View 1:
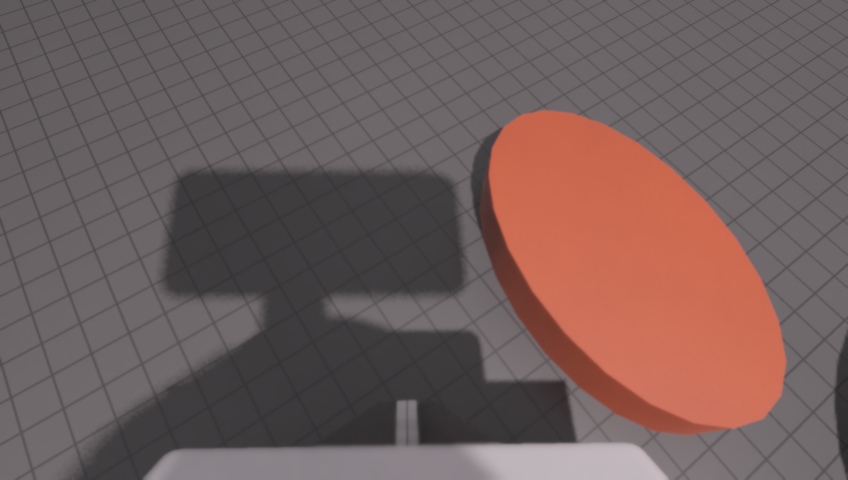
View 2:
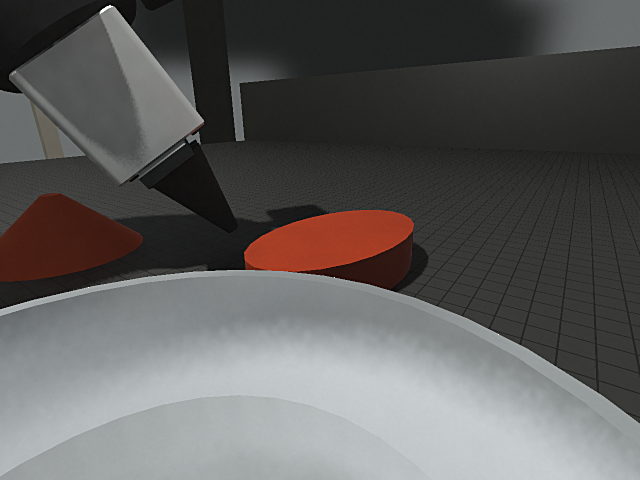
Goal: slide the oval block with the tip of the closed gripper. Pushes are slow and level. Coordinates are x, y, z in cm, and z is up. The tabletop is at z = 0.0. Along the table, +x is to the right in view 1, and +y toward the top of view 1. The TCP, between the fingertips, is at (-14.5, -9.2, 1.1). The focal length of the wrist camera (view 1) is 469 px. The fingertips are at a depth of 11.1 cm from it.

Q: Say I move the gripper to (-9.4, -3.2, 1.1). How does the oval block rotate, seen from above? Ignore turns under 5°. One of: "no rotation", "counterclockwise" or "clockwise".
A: clockwise

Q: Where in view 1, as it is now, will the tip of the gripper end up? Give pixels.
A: (581, 201)

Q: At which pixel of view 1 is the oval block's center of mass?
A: (609, 258)

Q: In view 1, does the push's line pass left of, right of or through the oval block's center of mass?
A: Left of it

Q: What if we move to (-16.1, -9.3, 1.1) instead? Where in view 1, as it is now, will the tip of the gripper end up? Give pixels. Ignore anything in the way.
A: (341, 420)
